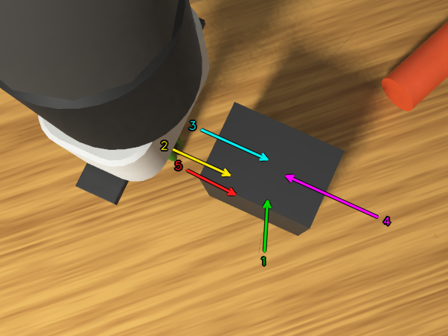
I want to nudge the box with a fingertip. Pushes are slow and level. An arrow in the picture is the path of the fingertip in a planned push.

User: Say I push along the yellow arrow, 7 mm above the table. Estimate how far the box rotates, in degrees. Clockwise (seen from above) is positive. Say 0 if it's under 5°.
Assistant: 0
